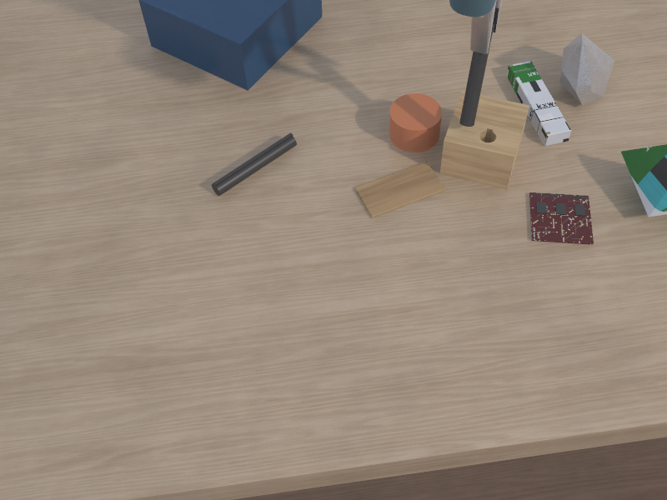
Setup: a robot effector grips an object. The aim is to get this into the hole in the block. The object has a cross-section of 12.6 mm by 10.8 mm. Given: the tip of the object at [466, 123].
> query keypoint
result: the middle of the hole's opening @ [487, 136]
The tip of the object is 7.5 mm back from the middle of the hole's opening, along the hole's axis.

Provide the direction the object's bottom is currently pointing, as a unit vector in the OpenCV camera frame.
[-0.08, 0.82, 0.56]
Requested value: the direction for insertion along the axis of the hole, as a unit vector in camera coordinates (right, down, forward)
[0.03, 0.58, 0.81]
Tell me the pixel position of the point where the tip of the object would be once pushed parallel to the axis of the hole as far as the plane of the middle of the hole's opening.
[465, 130]
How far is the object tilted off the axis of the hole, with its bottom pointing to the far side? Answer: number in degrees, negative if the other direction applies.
-21
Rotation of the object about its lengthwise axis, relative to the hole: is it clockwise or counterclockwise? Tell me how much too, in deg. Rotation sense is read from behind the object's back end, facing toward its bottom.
Clockwise, 2°
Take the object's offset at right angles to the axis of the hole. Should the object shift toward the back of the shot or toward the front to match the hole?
Toward the front
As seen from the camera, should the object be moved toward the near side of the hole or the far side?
near
